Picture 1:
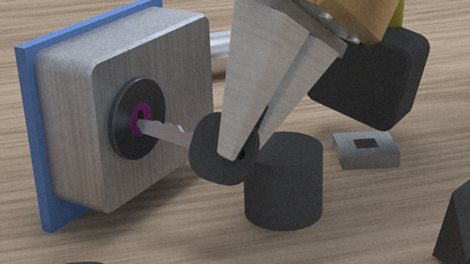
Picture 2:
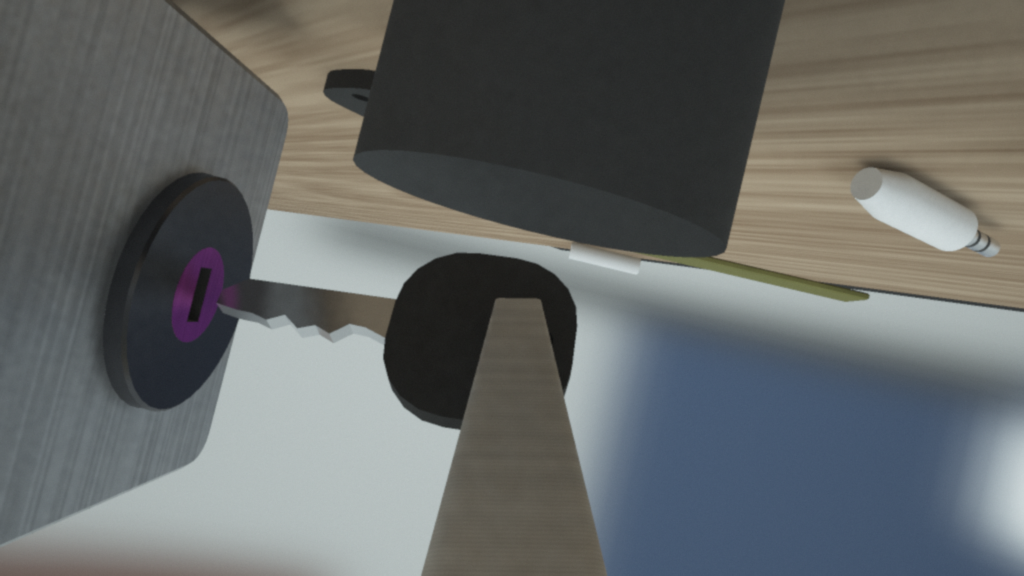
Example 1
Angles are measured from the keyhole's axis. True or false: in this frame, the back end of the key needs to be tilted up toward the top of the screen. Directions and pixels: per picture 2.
False
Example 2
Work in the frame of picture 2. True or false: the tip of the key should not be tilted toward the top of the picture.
False
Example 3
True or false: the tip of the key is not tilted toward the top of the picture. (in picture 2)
True
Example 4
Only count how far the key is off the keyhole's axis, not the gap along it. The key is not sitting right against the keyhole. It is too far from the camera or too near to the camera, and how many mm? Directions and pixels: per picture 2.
Too far from the camera, by 3.1 mm.
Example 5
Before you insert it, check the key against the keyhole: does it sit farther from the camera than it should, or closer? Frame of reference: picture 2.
Farther
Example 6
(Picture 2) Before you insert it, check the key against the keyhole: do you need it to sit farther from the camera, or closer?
Closer
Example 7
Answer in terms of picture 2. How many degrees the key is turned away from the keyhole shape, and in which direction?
29° clockwise
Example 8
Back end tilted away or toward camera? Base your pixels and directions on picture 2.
toward
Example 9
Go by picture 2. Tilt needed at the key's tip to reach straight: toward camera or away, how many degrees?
Toward, 3°
